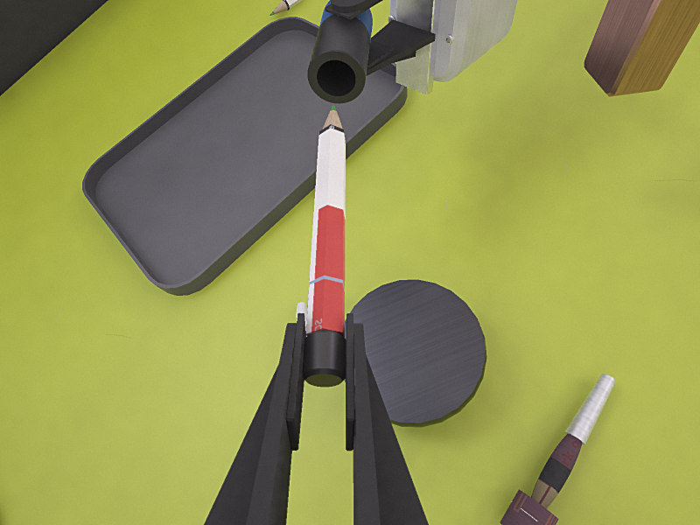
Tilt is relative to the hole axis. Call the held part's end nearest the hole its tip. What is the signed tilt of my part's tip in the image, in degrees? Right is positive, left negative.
-5°
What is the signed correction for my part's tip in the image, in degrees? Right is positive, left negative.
5°
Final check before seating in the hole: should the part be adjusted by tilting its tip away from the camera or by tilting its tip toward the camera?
It should be adjusted by tilting its tip 4° toward the camera.
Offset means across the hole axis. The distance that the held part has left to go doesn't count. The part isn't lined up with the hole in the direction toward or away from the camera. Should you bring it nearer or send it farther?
Nearer
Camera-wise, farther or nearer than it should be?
Farther
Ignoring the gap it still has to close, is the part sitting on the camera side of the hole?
No
